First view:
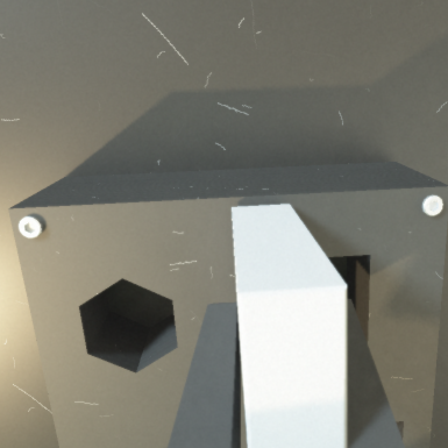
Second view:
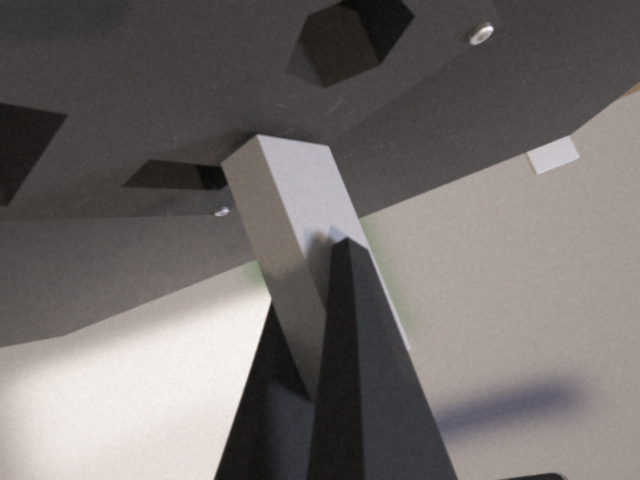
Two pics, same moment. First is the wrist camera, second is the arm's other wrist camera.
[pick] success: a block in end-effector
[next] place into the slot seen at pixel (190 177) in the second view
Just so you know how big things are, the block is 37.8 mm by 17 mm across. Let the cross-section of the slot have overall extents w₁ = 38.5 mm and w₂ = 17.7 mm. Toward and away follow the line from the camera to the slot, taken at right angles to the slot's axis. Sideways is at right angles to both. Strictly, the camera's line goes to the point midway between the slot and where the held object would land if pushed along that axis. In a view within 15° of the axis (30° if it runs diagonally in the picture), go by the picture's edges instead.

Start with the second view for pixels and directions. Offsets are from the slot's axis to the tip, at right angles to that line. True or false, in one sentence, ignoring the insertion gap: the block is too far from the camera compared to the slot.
False, it is not too far from the camera.

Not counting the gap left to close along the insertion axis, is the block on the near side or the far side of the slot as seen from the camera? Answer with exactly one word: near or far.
near

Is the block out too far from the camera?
No

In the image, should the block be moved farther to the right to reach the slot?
No

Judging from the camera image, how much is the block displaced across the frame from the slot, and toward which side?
30.6 mm toward the right

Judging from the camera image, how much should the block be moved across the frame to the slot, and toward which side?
30.6 mm toward the left

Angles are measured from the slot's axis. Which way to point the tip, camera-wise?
Away from the camera.
